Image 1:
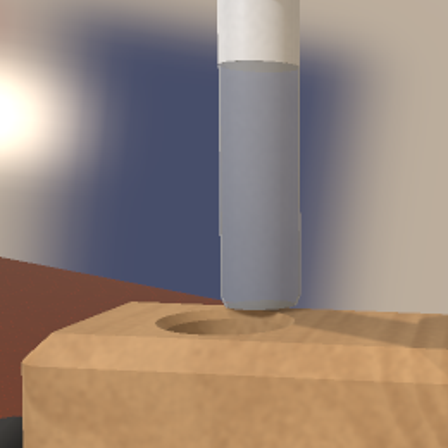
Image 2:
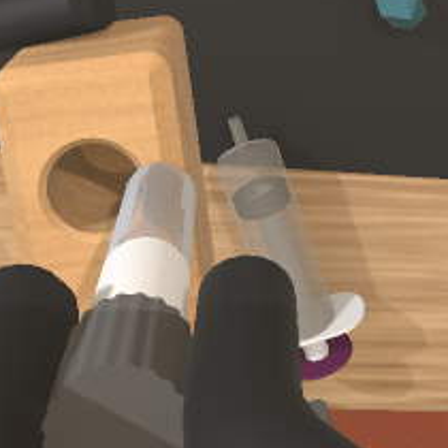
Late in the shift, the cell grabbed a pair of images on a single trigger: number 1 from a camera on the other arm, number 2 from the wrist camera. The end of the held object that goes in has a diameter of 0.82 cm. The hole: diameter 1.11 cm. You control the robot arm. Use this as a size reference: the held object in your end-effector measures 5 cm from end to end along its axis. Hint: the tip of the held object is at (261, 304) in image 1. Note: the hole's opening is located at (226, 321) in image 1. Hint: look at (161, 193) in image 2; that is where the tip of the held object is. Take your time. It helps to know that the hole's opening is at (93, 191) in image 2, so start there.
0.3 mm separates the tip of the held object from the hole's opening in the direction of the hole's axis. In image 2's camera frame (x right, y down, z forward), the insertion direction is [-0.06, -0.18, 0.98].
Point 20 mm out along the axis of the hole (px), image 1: (228, 109)
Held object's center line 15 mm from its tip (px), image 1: (260, 161)
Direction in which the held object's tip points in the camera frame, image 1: [-0.01, 1.00, 0.06]
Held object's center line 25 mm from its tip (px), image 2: (145, 280)
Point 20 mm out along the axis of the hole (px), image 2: (62, 263)
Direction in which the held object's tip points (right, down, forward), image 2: [-0.09, -0.15, 0.98]
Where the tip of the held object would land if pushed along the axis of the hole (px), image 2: (161, 192)
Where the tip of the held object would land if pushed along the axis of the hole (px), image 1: (261, 307)
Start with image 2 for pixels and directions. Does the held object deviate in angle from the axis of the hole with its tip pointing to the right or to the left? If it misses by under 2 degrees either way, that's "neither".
neither
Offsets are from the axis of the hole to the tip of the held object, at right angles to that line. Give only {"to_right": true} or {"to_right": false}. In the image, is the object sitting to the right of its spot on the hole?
{"to_right": true}
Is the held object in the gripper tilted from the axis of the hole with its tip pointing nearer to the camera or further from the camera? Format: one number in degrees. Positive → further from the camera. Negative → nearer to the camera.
2
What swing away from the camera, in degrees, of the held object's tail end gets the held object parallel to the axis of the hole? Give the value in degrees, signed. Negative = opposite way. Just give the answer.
2
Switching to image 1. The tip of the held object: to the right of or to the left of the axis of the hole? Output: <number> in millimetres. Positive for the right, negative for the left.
3.3
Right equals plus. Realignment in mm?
-3.3 mm
